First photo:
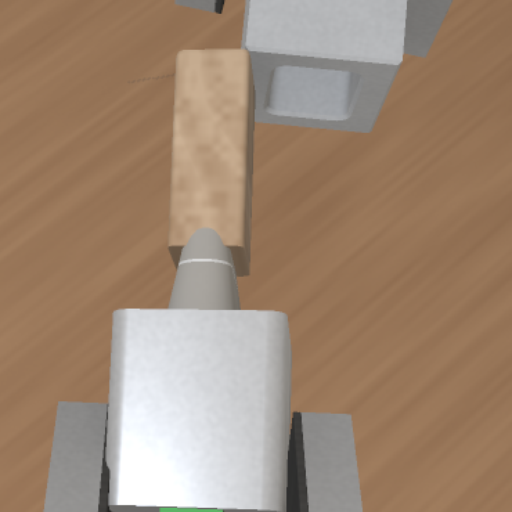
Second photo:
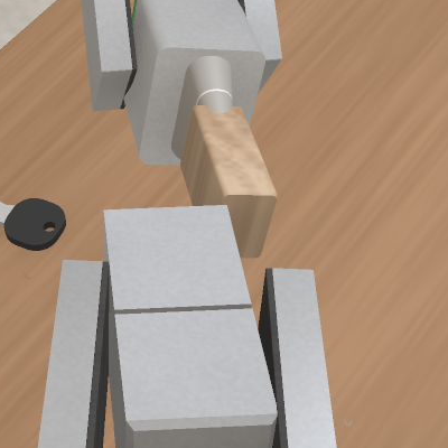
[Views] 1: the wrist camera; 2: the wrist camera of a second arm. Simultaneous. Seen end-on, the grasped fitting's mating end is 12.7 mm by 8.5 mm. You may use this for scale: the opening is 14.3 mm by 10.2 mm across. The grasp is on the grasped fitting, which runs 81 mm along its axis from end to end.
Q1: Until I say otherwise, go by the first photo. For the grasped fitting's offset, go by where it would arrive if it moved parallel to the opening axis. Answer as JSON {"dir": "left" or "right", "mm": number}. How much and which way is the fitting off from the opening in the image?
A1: {"dir": "left", "mm": 12}
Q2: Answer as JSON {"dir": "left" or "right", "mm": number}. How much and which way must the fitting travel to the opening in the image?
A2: {"dir": "right", "mm": 12}
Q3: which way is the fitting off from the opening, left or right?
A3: left
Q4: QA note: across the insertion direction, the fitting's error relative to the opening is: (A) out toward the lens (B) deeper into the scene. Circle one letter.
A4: A
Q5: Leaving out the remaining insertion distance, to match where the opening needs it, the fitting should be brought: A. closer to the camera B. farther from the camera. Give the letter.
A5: B
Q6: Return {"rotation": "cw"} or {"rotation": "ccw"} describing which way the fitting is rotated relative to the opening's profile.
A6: {"rotation": "ccw"}
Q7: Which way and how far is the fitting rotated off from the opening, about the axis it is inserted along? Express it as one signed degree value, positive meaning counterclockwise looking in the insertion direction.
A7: +7.3°
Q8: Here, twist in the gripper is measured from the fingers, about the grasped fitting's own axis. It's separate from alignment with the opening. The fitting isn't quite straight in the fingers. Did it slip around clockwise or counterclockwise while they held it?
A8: It slipped around counterclockwise, 7.3 degrees.
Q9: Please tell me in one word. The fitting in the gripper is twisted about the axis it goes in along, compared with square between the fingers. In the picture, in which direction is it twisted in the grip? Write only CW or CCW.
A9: CCW
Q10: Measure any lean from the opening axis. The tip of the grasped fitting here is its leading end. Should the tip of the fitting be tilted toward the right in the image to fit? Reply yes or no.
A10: yes
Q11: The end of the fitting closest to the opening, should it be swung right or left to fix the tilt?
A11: It should be swung right.
